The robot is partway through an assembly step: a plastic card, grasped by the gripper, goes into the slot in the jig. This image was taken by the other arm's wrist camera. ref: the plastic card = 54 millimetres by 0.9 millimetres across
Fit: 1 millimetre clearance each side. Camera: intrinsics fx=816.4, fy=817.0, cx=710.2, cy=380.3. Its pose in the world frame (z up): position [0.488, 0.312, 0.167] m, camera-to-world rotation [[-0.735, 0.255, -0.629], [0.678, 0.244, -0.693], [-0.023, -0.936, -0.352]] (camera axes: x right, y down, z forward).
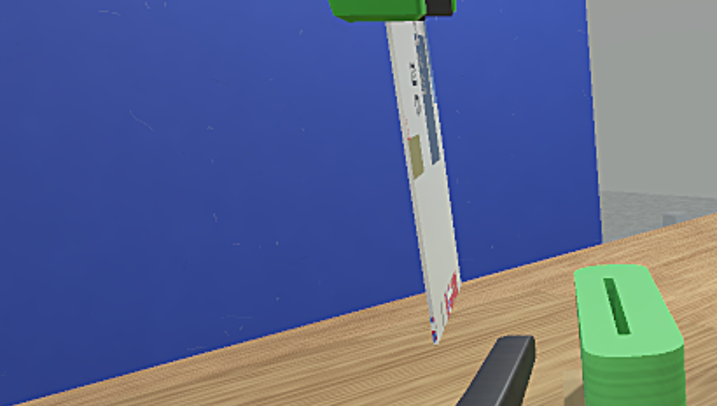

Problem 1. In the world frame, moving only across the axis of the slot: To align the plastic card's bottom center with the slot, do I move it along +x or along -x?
-x
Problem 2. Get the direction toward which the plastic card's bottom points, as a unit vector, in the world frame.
[0.00, 0.00, -1.00]
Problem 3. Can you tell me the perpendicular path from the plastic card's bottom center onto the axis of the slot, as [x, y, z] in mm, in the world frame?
[-35.9, 18.9, 0.0]
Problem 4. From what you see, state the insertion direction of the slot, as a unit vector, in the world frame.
[0.00, 0.00, -1.00]
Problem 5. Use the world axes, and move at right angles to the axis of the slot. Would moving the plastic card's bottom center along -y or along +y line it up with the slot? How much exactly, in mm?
+y, 19 mm
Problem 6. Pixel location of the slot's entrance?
[615, 303]
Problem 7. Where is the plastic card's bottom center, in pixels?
[449, 312]
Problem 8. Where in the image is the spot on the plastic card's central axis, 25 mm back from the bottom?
[434, 208]
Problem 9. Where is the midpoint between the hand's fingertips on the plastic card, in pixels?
[407, 18]
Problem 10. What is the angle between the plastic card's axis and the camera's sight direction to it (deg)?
75°
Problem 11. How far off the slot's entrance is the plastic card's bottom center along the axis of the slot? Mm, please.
1 mm
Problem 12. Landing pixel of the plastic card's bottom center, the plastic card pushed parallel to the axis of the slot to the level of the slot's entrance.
[450, 317]
